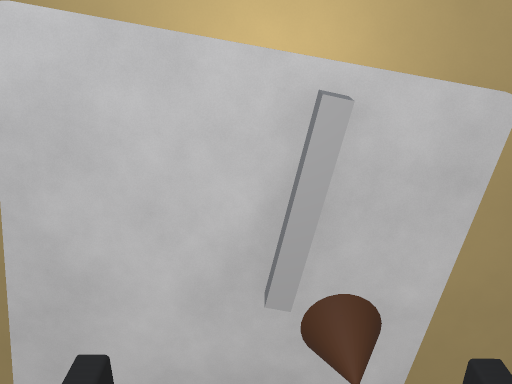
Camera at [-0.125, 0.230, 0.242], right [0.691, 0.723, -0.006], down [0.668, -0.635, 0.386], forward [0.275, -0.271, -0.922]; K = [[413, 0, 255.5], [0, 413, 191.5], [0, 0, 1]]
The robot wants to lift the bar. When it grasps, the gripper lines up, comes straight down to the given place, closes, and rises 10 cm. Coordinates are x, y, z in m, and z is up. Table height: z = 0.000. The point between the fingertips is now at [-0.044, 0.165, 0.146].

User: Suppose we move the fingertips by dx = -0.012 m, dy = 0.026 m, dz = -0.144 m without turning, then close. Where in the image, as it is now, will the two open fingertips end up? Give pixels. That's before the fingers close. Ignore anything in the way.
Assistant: [202, 155] and [380, 157]

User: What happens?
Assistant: It's held firmly, and lifts cleanly.
